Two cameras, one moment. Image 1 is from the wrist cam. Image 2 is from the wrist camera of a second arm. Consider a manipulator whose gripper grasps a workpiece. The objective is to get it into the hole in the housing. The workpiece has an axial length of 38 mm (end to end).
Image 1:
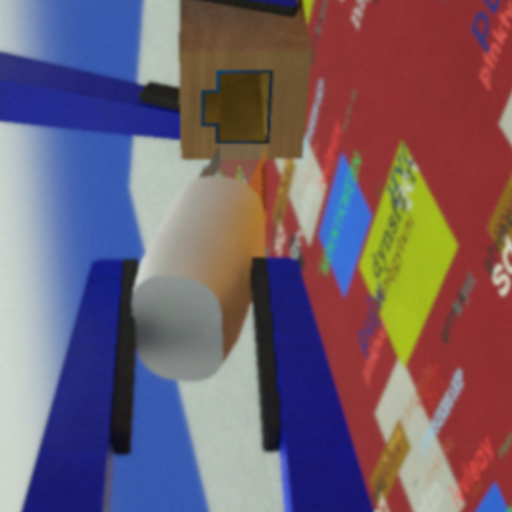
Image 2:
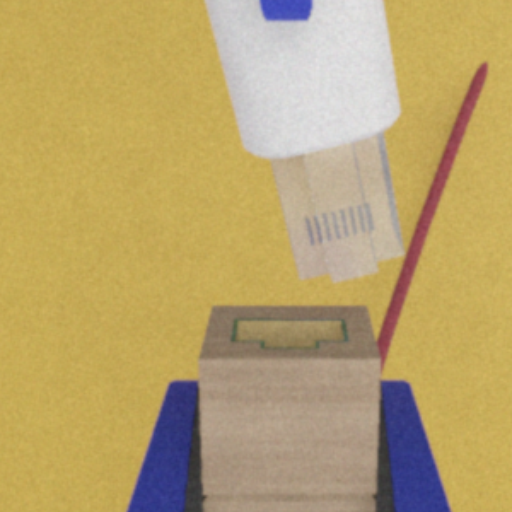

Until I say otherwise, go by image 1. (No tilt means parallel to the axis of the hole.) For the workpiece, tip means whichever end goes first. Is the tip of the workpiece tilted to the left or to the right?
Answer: The tip is tilted to the right.
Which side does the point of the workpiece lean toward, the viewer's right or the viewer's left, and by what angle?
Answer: The viewer's right, 13°
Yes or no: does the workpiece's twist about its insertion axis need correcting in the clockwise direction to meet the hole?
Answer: Yes
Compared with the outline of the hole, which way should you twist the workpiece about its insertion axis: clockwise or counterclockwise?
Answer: Twist it clockwise.
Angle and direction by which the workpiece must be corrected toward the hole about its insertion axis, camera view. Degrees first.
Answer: 4° clockwise
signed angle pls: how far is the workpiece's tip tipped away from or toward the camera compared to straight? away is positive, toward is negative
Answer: +14°
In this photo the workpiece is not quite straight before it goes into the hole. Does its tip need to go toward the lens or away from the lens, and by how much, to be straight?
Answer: Toward the lens, 14°
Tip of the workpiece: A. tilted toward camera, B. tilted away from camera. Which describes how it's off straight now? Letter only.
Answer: B
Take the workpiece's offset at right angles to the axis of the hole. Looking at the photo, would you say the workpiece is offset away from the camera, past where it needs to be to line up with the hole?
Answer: Yes
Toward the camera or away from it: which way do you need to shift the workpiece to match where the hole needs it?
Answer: Toward
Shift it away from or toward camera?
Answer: Toward
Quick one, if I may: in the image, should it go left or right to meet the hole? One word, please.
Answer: right
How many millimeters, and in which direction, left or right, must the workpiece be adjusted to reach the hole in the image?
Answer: 0.7 mm, right
